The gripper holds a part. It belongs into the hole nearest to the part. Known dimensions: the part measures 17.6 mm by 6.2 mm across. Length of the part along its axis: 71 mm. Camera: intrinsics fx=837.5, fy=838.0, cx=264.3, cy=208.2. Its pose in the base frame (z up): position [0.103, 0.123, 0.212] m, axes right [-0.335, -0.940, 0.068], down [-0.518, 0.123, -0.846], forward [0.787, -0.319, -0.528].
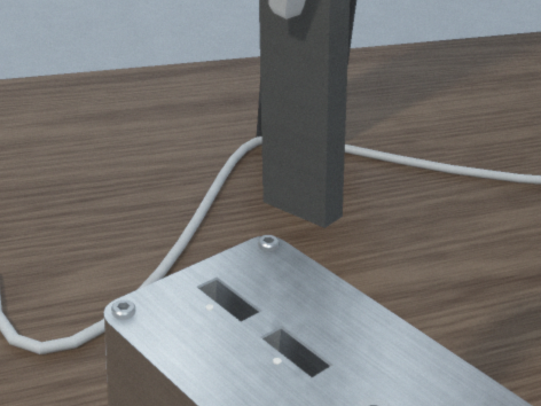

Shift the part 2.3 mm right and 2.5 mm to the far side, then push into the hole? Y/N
No. Tilt the part's upper end 5° right, pivoting on its tip. Turn it 6° clockwise, as seen from its upper end. Then make that move, and guide it straight in.

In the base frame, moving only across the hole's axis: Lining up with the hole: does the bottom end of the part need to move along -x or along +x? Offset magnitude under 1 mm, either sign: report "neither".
+x

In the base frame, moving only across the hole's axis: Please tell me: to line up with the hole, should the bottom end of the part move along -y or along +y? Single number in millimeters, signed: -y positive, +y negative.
+3.2

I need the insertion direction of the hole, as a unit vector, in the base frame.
[0.00, 0.00, -1.00]

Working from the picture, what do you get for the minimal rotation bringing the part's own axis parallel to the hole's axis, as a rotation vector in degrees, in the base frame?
[4, -3, 0]

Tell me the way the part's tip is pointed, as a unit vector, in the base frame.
[-0.06, -0.07, -1.00]

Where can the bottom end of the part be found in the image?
[302, 209]

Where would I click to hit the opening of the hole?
[296, 350]

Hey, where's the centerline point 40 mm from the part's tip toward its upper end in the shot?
[303, 35]

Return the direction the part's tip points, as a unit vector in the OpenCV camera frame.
[0.02, 0.86, 0.50]

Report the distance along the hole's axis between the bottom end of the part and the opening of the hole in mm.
43.1 mm

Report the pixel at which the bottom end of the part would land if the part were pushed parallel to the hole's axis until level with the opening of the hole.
[286, 356]

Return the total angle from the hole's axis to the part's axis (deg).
5°
